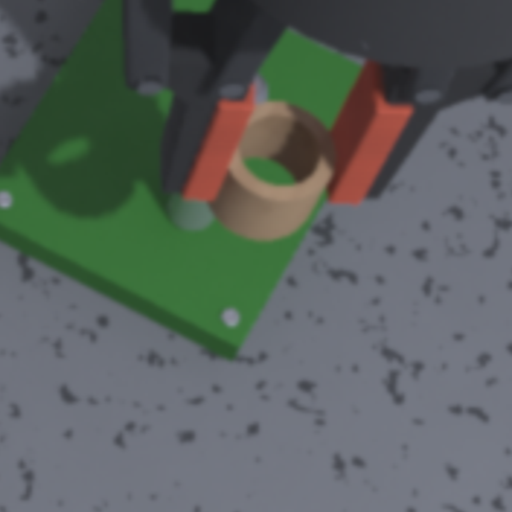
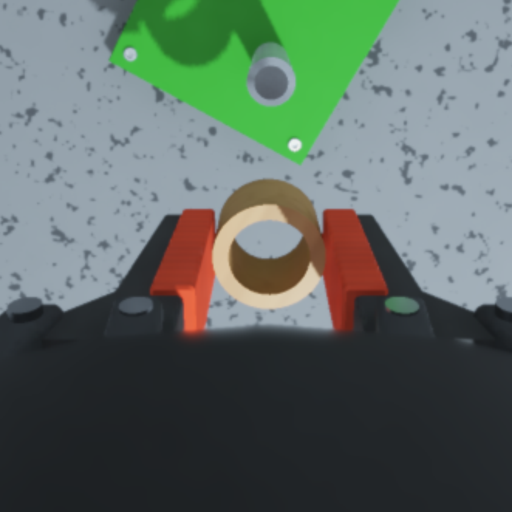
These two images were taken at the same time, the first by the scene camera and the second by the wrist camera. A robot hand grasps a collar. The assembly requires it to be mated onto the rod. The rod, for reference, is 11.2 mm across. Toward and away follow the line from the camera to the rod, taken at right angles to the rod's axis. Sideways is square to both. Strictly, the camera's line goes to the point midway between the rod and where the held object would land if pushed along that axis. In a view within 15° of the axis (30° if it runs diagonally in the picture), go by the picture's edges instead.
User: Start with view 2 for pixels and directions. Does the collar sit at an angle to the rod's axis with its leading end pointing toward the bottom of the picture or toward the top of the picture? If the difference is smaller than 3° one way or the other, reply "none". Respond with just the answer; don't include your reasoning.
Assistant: none

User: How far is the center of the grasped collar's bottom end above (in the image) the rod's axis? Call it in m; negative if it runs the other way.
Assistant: -0.0312
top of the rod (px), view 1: (243, 85)
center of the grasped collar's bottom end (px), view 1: (258, 192)
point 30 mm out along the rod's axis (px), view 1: (277, 5)
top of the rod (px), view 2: (271, 83)
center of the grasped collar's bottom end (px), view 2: (268, 225)
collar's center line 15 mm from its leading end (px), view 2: (269, 253)
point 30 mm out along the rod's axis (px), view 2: (271, 104)
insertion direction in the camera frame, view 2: [0.00, -0.27, 0.96]
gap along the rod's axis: 0.0086 m
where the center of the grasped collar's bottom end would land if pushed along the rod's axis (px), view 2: (268, 212)
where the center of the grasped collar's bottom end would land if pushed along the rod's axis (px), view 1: (248, 212)

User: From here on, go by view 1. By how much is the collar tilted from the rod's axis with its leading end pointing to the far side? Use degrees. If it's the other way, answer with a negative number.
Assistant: 0

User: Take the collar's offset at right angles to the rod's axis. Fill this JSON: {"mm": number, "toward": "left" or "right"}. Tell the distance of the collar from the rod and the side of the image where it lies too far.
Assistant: {"mm": 11.8, "toward": "right"}

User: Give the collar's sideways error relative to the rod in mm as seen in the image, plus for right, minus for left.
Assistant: +11.8 mm
